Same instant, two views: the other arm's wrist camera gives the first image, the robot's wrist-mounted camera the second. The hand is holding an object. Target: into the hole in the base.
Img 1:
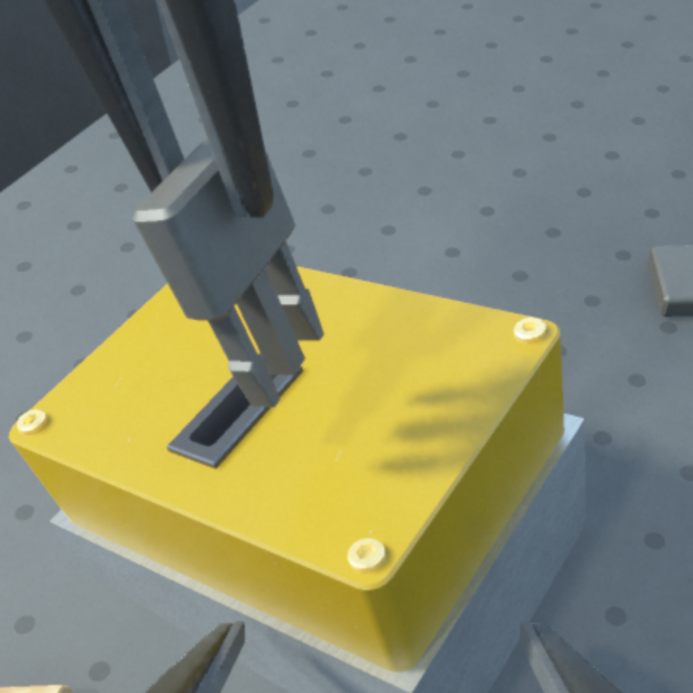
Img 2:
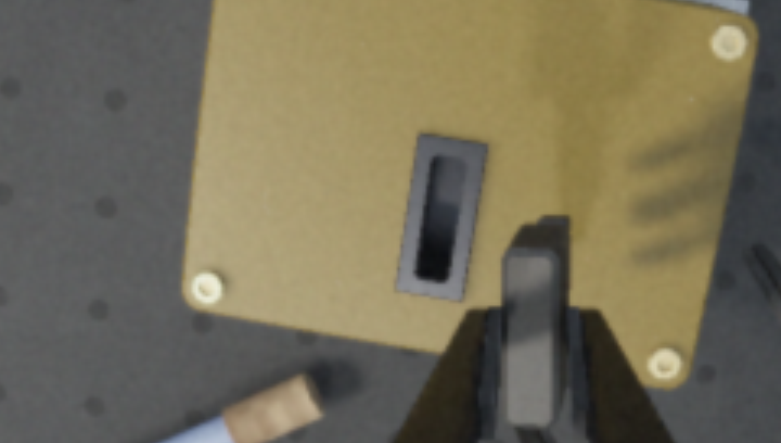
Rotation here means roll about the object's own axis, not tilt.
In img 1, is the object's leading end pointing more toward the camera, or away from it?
Away
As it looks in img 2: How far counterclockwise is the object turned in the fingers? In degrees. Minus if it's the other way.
0
